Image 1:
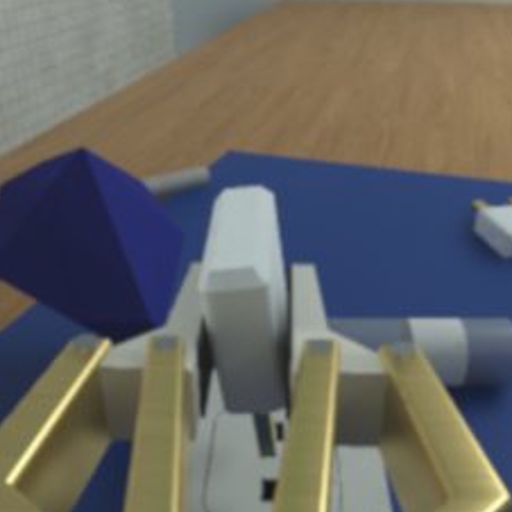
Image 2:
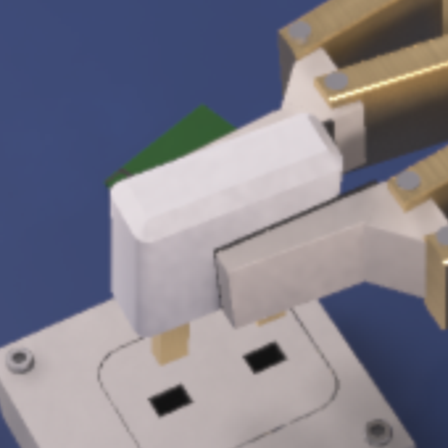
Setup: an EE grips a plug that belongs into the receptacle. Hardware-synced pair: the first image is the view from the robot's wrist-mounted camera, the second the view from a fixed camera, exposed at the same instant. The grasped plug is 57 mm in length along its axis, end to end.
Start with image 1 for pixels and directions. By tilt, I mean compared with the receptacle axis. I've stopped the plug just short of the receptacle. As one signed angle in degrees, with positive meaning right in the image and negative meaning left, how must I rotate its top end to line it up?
7°

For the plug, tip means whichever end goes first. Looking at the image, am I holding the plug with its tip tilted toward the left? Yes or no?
No

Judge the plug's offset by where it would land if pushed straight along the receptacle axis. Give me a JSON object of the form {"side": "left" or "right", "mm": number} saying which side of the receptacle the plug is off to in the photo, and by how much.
{"side": "left", "mm": 1}

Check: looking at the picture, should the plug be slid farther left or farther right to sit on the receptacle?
Farther right

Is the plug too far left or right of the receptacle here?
left

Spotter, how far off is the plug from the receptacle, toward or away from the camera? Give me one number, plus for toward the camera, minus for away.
+1 mm

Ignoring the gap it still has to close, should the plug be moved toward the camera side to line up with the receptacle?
No

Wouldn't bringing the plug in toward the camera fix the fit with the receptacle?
No

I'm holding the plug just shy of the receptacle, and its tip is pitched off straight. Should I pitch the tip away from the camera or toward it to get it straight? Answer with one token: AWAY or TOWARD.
TOWARD

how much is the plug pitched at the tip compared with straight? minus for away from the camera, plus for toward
-4°
